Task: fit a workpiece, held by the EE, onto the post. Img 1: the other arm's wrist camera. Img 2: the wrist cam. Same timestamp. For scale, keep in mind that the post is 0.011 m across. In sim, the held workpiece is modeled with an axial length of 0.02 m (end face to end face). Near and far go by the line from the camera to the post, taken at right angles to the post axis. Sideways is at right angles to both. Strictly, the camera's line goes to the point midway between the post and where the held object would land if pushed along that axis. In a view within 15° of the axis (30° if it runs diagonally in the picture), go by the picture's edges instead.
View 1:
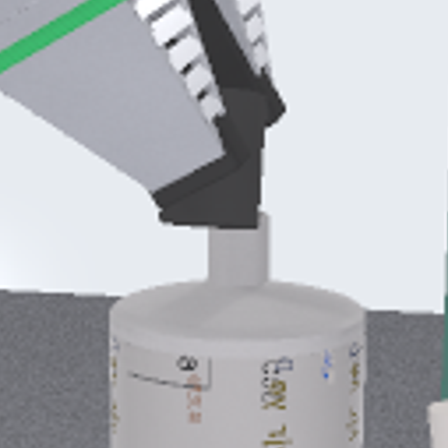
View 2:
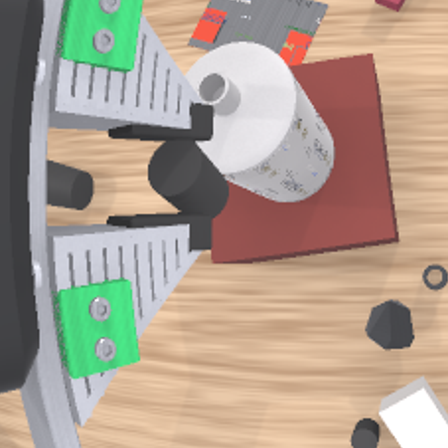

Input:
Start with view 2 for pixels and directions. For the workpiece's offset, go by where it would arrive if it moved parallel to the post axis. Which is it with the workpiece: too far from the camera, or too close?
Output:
Too close to the camera, 17.7 mm.
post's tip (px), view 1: (238, 214)
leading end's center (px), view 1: (208, 225)
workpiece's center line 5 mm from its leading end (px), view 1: (210, 193)
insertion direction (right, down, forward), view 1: [-0.01, 0.97, 0.25]
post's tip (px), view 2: (211, 87)
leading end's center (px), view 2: (204, 195)
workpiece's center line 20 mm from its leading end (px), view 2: (174, 166)
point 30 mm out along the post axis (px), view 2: (168, 47)
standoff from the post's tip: 0.36 cm
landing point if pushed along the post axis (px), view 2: (209, 197)
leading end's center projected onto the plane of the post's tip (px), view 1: (208, 248)
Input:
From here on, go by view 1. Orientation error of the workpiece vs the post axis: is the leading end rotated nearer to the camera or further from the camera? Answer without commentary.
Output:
nearer
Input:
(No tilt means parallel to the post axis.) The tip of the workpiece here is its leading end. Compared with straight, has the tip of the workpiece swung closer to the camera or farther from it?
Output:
closer
